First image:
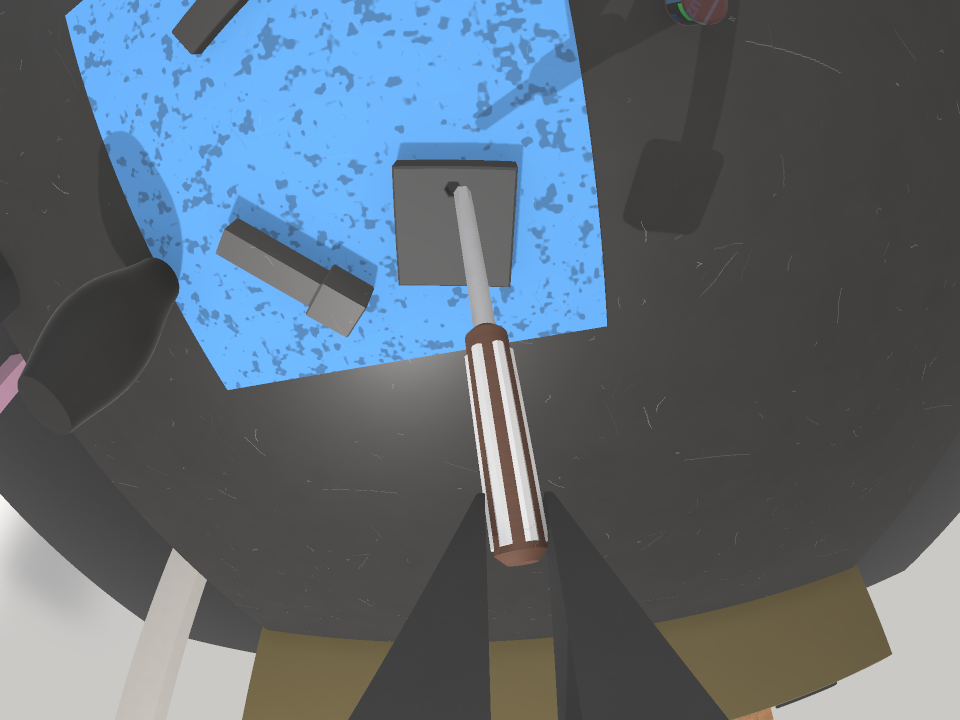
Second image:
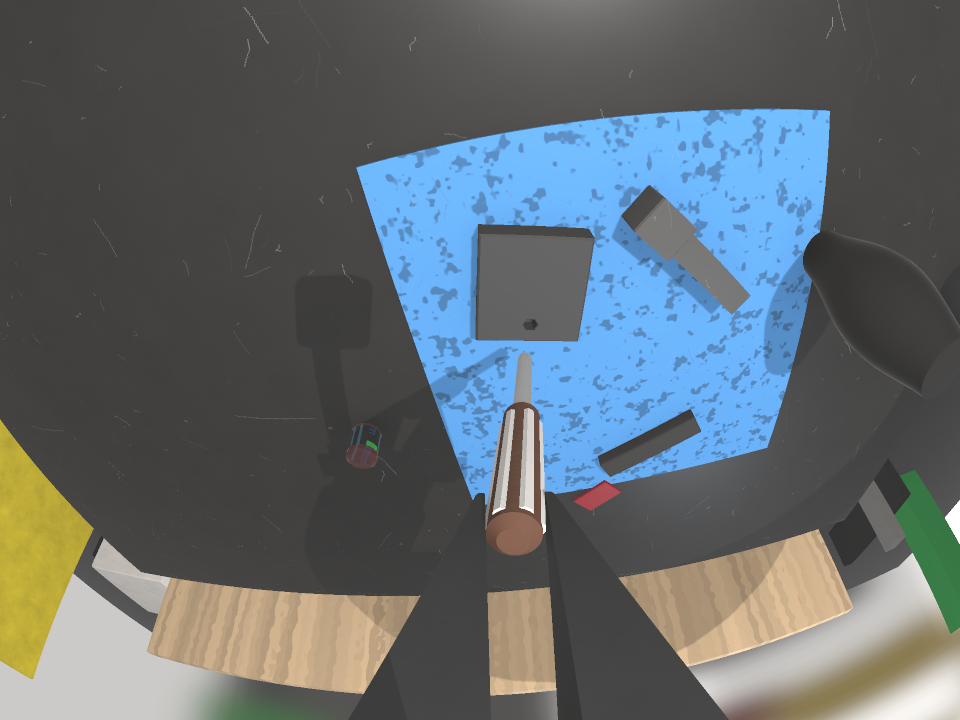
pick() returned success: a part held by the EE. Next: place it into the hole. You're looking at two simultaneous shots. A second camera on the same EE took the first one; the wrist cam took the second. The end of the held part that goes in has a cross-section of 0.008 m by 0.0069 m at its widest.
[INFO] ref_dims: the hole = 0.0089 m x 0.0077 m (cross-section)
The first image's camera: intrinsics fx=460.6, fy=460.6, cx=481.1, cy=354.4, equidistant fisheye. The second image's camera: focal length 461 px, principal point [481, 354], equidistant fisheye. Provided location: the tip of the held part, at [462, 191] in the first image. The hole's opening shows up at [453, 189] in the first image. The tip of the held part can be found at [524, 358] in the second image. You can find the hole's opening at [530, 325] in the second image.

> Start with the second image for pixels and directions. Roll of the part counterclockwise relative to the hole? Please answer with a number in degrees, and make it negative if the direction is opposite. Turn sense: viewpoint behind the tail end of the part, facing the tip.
1
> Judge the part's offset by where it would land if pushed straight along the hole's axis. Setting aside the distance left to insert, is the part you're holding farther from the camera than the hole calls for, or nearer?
Farther
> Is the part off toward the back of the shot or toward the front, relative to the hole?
Toward the back
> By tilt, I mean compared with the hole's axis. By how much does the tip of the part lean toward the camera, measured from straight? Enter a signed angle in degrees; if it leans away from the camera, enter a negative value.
-21°
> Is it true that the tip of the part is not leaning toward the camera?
Yes
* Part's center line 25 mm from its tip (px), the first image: [467, 226]
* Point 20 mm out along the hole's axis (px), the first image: [451, 200]
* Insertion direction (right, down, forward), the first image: [0.00, -0.60, 0.80]
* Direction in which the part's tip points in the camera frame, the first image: [-0.13, -0.83, 0.54]
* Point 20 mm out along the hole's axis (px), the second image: [534, 344]
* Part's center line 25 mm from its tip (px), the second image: [524, 372]
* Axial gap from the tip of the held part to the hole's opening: 25.0 mm
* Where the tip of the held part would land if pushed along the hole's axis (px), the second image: [520, 333]
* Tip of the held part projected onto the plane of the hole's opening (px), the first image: [463, 178]
